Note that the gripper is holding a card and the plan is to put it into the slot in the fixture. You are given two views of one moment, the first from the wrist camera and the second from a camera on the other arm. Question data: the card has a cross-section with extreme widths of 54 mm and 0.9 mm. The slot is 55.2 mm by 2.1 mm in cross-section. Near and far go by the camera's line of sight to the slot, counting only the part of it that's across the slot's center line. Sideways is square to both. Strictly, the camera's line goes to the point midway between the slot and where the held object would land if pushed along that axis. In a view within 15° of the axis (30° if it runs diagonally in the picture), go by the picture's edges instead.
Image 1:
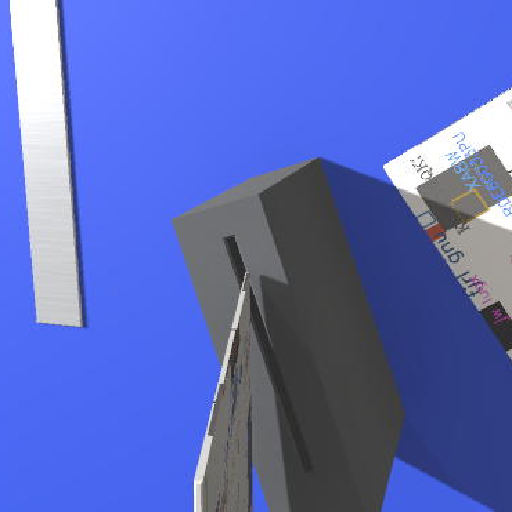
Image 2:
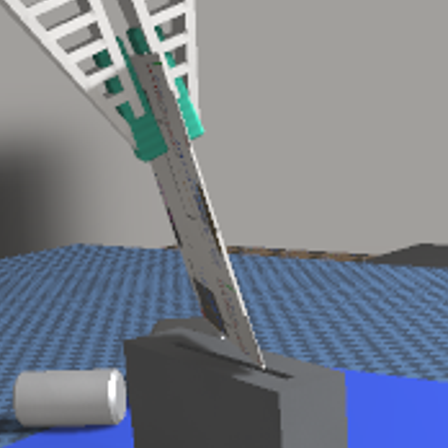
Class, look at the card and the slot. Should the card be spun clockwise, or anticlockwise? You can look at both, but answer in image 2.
anticlockwise
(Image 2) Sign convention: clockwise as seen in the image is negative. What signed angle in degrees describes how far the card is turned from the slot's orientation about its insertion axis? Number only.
-18
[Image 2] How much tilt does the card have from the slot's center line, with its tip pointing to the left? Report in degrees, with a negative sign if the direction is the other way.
-14
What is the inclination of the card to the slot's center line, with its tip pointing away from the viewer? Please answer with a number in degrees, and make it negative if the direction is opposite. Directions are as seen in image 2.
8
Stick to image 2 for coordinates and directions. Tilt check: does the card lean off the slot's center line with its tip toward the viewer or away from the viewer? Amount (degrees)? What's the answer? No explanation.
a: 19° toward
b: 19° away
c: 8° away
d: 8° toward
c
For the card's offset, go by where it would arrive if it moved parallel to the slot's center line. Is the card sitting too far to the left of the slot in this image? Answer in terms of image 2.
No
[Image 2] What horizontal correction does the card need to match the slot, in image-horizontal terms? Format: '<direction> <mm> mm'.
left 1.5 mm
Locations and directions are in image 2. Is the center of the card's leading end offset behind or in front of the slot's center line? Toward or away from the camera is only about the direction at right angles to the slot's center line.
behind
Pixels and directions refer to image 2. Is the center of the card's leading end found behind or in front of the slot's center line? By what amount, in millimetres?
behind, 8.3 mm
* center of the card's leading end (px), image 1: (249,390)
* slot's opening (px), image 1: (268,355)
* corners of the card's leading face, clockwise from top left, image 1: (245,277), (249,277), (252,501), (248,501)
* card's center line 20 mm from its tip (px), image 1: (243,433)
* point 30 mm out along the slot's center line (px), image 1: (220,420)
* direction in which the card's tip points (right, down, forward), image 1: [0.10, -0.06, 0.99]
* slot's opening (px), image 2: (227,358)
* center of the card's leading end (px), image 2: (231,341)
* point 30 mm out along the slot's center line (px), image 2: (220,253)
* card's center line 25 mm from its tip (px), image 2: (204,262)
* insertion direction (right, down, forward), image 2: [0.05, 0.98, 0.19]
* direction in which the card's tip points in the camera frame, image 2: [0.27, 0.90, 0.34]
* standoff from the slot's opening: 3.0 mm
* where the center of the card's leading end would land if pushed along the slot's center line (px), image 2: (232,351)
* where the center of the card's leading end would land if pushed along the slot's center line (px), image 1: (253,384)
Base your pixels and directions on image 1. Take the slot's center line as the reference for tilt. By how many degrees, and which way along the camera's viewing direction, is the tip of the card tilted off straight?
12° away from the camera
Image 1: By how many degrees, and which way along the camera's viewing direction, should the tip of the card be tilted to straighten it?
12° toward the camera
